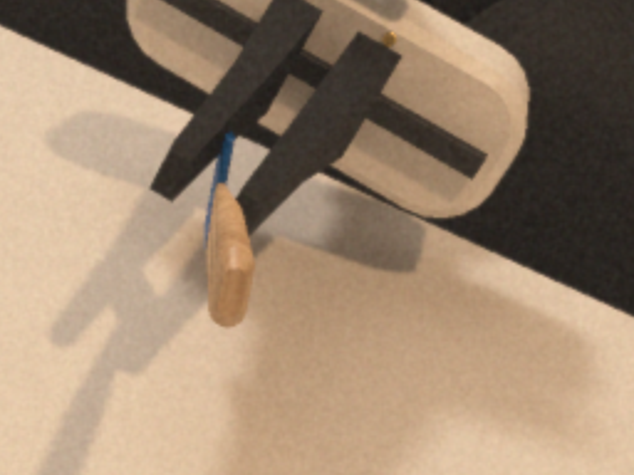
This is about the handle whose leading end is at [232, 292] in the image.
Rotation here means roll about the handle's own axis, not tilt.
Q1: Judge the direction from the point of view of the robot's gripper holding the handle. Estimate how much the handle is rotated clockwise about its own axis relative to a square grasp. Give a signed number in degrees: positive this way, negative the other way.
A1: 20
